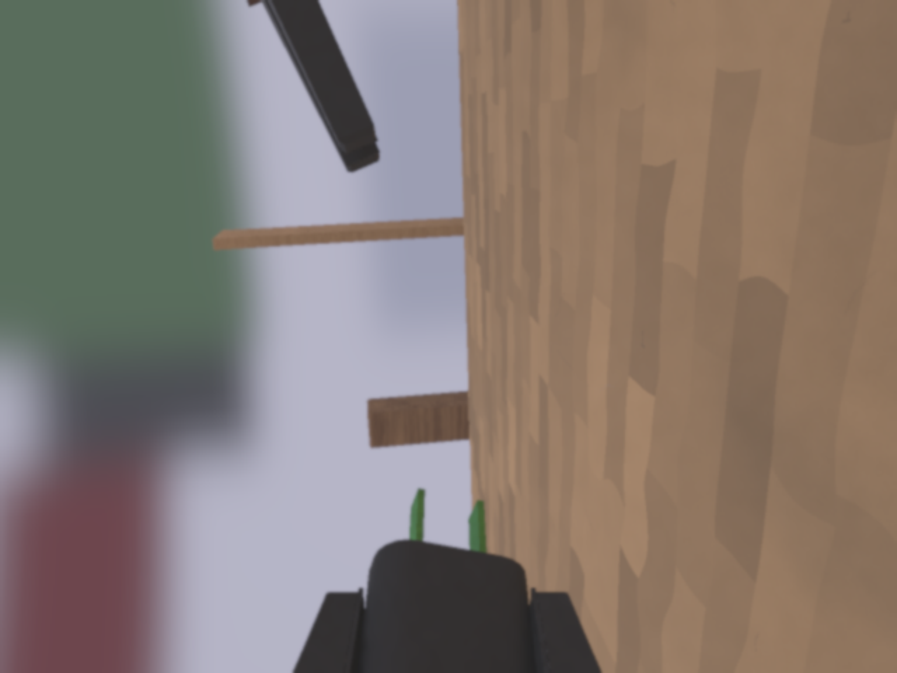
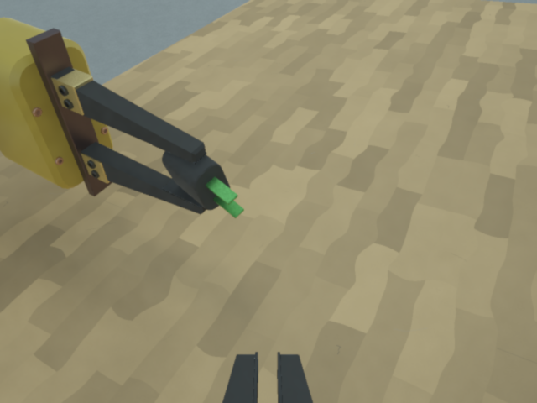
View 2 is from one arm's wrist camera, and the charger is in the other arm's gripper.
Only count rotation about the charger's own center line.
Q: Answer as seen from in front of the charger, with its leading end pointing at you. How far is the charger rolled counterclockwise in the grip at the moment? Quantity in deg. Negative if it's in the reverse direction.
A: 16
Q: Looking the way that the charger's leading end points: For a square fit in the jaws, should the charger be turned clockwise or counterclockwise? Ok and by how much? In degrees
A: counterclockwise, 16°
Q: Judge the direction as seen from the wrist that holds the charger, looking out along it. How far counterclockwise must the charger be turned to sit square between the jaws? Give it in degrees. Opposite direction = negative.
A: 16
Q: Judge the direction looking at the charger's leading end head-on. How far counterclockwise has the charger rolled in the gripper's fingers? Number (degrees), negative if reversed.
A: 16
